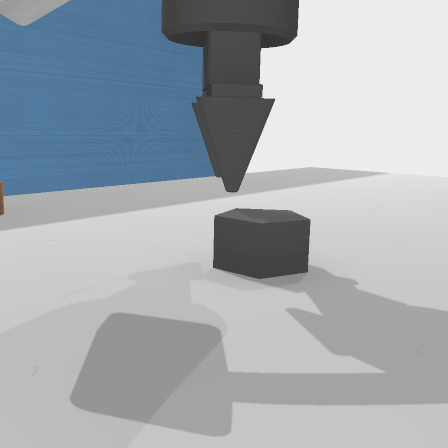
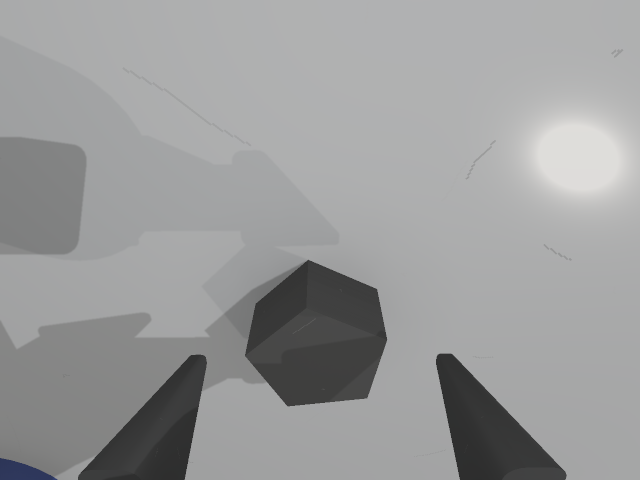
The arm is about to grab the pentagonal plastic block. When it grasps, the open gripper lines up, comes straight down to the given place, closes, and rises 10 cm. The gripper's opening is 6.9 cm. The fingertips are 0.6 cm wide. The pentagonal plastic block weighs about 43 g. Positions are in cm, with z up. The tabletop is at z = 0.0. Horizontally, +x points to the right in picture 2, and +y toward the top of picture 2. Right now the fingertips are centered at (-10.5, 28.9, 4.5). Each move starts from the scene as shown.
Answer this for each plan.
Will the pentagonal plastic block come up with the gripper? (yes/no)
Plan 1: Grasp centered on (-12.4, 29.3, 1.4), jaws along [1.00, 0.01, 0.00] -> no
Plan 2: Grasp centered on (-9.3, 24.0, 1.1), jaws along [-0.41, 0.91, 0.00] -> no
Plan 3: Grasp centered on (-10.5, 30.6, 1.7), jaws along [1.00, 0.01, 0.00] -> no
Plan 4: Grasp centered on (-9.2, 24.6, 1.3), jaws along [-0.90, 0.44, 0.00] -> no
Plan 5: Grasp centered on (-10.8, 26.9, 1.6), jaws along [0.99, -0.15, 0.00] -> yes
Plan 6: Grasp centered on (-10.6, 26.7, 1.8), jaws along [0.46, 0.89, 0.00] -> yes
